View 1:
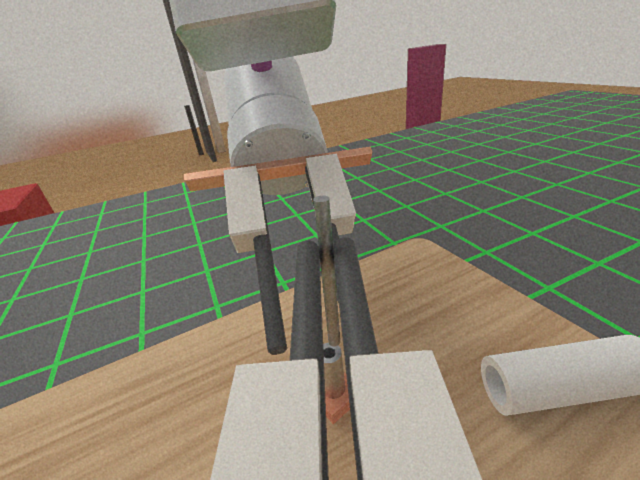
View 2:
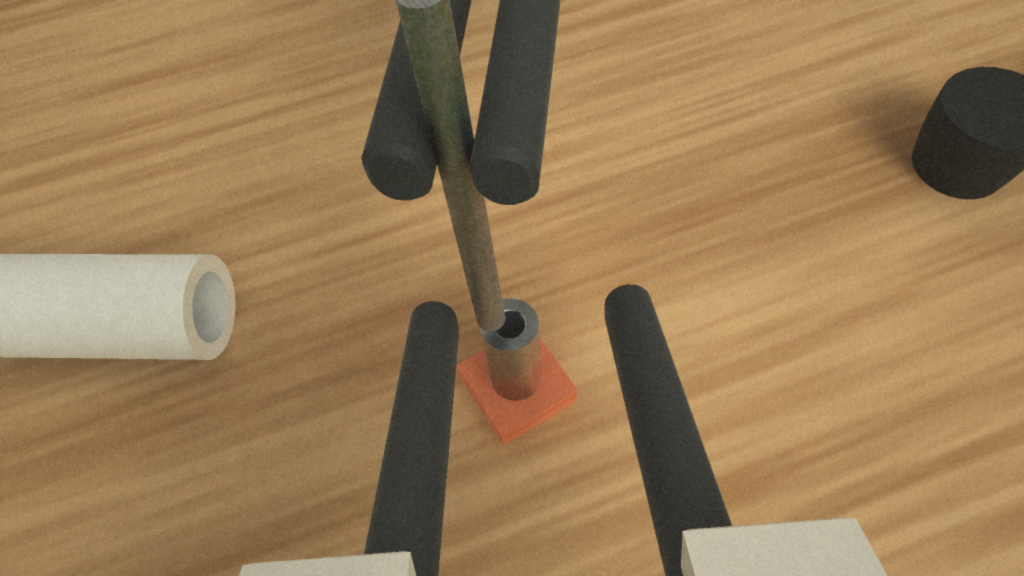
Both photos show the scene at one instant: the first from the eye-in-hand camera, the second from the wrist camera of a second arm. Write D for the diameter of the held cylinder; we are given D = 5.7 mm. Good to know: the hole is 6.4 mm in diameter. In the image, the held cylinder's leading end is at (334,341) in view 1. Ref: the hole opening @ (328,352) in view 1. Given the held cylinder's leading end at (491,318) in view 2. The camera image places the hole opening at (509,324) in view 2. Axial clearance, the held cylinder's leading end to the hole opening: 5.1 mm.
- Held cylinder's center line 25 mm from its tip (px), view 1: (330,301)
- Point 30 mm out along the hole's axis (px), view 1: (322,305)
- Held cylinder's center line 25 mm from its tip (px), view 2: (475,247)
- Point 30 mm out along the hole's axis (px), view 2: (499,240)
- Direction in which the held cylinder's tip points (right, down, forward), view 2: [0.07, 0.50, 0.86]
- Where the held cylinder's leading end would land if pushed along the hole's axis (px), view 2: (493,330)
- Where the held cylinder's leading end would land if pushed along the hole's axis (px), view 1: (335,349)
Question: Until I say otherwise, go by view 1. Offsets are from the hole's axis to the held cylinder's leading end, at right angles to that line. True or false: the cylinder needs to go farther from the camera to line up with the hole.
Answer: False
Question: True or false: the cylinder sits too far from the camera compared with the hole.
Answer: True
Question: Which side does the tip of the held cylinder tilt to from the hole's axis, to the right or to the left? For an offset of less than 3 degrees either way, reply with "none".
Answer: none
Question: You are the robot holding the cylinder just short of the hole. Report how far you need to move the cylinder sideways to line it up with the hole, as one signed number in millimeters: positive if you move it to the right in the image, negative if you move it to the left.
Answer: -3.3 mm
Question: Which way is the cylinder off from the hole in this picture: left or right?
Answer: right
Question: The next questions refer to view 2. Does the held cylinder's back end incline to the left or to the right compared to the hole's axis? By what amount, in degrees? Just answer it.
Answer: Left, 1 degree
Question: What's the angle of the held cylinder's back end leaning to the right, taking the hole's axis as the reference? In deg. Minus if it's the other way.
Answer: -1
